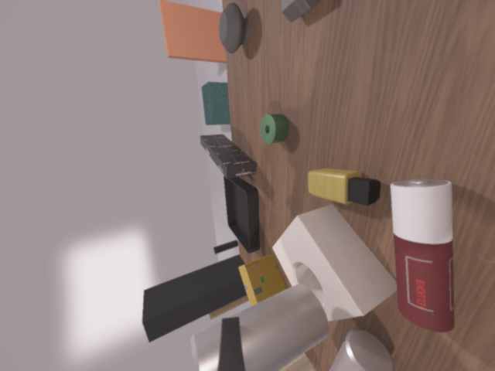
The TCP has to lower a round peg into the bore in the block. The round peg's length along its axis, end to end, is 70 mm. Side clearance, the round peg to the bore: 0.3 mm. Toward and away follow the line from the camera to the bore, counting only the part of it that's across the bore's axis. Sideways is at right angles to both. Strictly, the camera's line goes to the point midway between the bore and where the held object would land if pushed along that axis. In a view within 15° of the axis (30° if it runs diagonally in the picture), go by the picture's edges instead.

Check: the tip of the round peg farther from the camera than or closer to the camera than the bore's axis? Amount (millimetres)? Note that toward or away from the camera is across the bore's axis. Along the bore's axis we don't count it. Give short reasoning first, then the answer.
Leading end at (311, 308), bore at (306, 284)
Gap along the axis ≈ 15.5 mm
Pushed straight in, it lands at (329, 297)
Its miss has a component of 12.9 px closer to the camera
Scale that way ≈ 0.75 px/mm
Offset = 12.9 / 0.75 = 17.2 mm
So: closer, 17.2 mm

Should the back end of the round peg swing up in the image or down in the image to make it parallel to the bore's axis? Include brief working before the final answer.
Leading end at (311, 308)
50 mm back along its center line: (236, 351)
If it were straight, that would be at (236, 354)
The difference has a component of 3.5 px up in the image
At about 2.58 px/mm, that's 3.5 / 2.58 = 1.4 mm
Its back end leans asin(1.4 / 50) = 2° that way, so its leading end points down in the image
So: down

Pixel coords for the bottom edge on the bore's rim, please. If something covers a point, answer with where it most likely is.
(319, 306)

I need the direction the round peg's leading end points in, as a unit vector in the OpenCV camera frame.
[0.90, -0.16, 0.40]

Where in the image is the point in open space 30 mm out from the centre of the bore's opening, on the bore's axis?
(273, 302)

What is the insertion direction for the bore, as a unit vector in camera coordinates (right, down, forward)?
[0.89, -0.19, 0.41]

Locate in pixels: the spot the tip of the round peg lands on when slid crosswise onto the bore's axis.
(290, 293)
